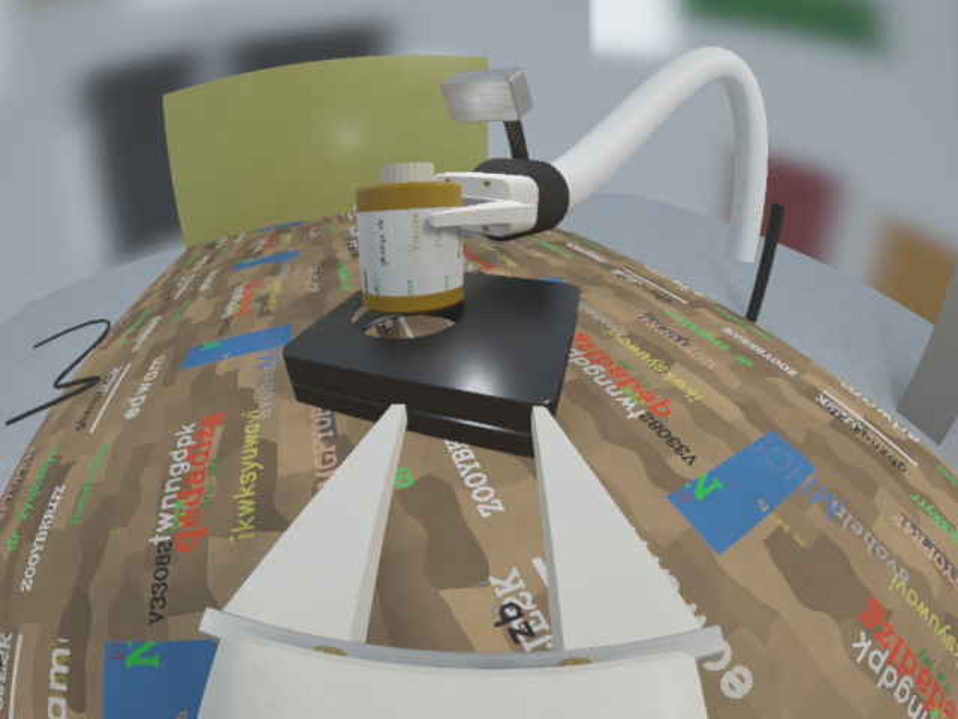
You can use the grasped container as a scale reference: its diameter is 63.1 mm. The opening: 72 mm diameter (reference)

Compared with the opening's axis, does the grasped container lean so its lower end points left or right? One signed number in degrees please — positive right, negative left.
-1
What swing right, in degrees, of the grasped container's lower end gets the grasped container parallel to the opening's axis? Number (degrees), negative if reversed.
1
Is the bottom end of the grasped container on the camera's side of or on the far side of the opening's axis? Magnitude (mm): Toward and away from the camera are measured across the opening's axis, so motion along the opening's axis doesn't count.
Can't tell exactly from this view: probably between 3.0 mm to the camera's side and 7.0 mm to the far side. A closer look or another angle would help.
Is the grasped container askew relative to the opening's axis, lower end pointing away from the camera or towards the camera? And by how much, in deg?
Towards, 9 degrees
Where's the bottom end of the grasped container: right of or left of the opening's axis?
Right
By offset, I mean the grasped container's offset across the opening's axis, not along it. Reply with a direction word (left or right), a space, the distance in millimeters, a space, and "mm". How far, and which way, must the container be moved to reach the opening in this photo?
left 4.4 mm
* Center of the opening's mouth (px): x=407, y=309
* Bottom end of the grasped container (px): x=413, y=300
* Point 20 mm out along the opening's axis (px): x=404, y=279
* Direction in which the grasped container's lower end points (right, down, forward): [0.01, 0.92, 0.39]
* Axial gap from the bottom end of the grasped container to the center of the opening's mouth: 5.3 mm
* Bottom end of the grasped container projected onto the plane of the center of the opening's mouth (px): x=414, y=308
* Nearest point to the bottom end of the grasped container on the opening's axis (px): x=406, y=301
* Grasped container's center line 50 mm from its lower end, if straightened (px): x=407, y=222
